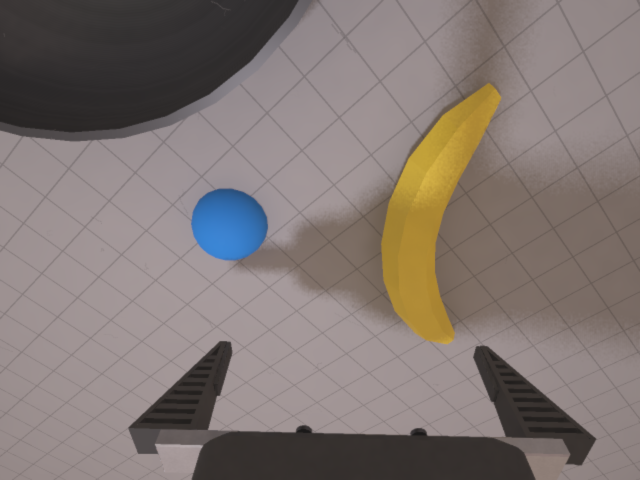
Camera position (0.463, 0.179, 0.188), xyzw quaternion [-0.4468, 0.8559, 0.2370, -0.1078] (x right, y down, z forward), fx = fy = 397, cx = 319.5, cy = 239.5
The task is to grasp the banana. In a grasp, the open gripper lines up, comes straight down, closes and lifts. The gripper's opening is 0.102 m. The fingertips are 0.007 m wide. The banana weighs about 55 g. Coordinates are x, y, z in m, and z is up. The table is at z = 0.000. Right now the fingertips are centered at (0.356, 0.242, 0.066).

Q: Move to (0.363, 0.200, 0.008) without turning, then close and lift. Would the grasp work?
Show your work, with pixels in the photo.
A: Open fingertips: (309, 221) and (510, 223)
Their height above the table: 0.008 m
Way in: clear.
The fingers overlap it by 0.016 m from their tips.
Width at the pads: 0.027 m
Once gripped, the pads press on it about 5° from head-on.
Weight: about 55 g
Center of mass: (423, 242), 0.012 m horizontally from the middle of where it's gripped
The pads can hold that.
Answer: Yes.

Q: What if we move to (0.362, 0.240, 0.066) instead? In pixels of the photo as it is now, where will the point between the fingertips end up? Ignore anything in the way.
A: (350, 337)

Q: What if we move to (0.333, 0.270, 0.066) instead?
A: (329, 402)
